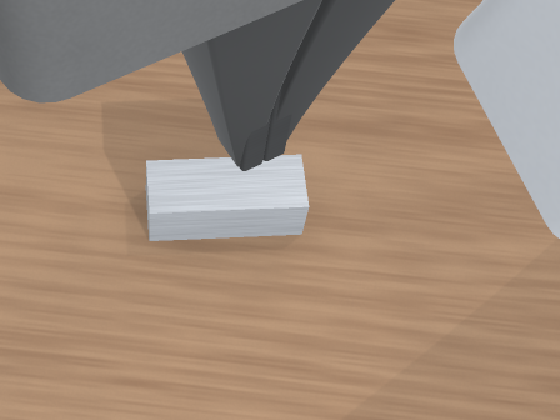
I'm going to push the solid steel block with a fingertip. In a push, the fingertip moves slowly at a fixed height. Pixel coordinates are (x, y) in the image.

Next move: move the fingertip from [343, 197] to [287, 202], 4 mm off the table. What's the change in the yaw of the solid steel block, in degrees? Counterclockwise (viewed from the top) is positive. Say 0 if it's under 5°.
0

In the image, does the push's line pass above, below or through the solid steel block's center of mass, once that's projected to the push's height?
Through it

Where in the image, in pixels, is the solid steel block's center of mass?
[224, 198]

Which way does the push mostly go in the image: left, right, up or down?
left
